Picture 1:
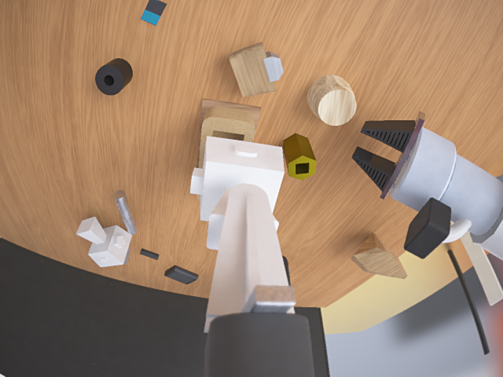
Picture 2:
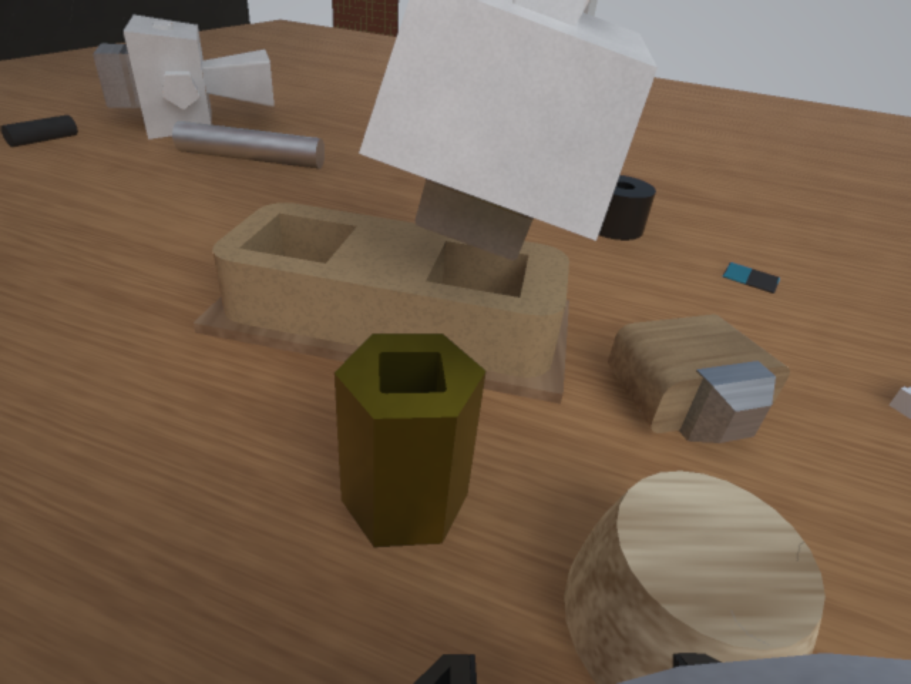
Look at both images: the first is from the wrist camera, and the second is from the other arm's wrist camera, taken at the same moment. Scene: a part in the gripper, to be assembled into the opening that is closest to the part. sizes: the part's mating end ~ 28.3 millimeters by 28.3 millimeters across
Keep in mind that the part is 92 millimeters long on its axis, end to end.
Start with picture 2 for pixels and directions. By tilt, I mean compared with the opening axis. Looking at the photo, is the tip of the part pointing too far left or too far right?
It's pointing too far left.

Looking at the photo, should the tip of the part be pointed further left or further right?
It should be pointed further right.

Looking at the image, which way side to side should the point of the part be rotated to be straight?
Right

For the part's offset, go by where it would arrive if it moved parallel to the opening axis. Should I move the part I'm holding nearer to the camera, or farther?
I should move it farther.

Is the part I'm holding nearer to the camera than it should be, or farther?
It's nearer than it should be.

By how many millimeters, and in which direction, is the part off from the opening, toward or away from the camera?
11.6 mm toward the camera

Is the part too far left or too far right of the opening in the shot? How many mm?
Left, 3.5 mm

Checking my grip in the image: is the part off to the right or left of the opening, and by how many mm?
Left, 3.5 mm

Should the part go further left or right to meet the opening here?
right
